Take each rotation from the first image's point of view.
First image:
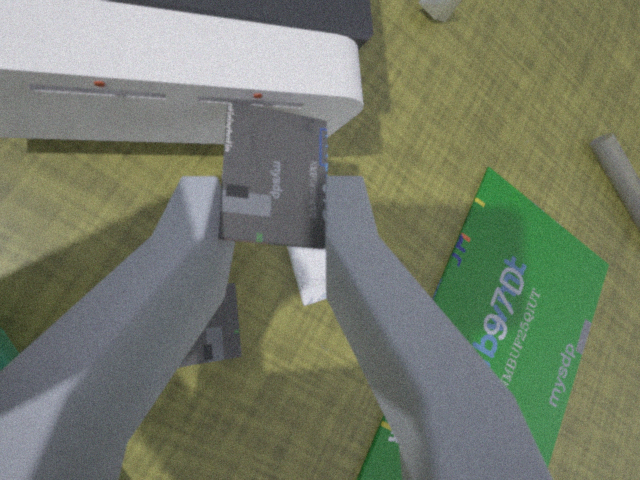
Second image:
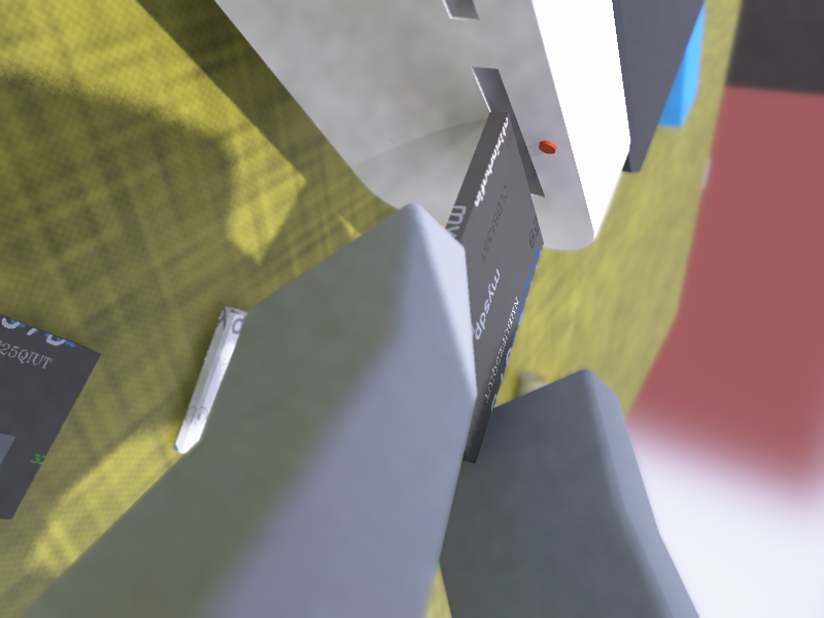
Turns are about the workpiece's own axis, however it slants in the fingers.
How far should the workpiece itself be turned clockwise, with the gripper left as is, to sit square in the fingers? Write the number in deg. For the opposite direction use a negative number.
-23
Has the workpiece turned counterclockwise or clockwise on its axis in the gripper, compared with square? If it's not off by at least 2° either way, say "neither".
Clockwise
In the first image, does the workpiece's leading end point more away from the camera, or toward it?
Away
